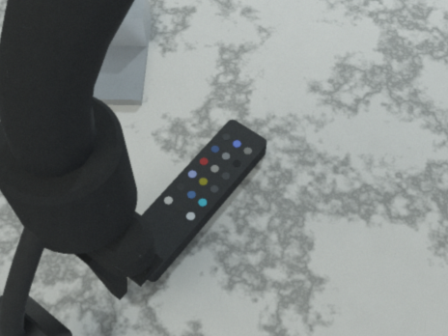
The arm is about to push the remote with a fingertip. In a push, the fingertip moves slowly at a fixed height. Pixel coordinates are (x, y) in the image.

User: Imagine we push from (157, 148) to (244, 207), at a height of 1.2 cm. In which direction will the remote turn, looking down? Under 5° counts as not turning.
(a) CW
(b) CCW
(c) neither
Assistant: a
